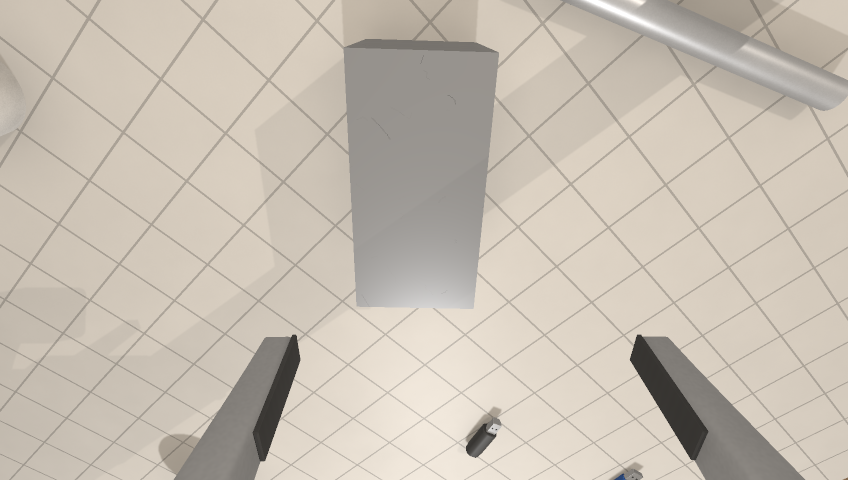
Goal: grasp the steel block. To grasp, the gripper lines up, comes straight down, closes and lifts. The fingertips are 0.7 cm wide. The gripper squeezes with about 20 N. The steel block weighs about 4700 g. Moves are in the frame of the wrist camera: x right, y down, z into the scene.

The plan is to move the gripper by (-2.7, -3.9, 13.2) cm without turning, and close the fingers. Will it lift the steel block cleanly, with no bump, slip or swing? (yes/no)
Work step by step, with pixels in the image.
Open fingertips: (320, 208) and (458, 208)
Their height above the table: 5.7 cm
Way in: a finger hits the steel block at (464, 221).
Answer: no

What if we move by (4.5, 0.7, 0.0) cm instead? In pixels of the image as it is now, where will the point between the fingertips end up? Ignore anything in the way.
(673, 379)

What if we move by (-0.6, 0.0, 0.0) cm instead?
(436, 347)

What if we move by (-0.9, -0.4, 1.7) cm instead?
(423, 316)
